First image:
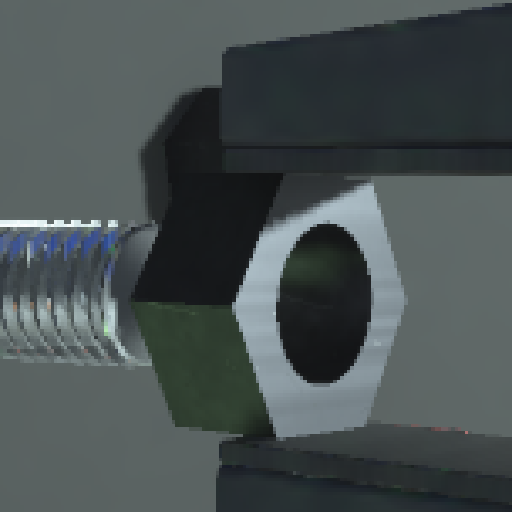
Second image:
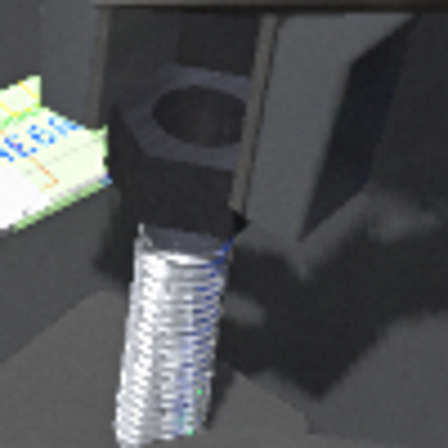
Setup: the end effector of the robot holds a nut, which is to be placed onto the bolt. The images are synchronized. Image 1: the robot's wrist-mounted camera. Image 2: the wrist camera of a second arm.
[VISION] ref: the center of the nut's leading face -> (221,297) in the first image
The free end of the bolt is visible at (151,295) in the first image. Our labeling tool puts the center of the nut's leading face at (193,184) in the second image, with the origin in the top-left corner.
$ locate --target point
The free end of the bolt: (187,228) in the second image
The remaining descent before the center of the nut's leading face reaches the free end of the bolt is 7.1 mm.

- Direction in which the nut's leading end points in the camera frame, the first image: [-0.80, 0.01, 0.60]
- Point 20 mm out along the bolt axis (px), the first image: (361,302)
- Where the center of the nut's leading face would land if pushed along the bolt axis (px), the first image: (151,295)
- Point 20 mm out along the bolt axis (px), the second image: (204,101)
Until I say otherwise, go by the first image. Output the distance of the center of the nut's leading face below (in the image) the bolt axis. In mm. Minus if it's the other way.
0
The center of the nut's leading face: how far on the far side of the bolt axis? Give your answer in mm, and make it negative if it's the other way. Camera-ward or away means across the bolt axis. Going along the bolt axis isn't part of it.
0
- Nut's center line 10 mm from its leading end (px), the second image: (203,117)
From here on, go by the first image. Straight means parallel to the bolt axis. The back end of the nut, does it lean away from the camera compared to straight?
No
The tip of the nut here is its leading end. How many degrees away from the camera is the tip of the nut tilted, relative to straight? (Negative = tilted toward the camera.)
4°
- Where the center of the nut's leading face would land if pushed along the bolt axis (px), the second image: (187,228)
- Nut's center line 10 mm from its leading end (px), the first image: (323,303)
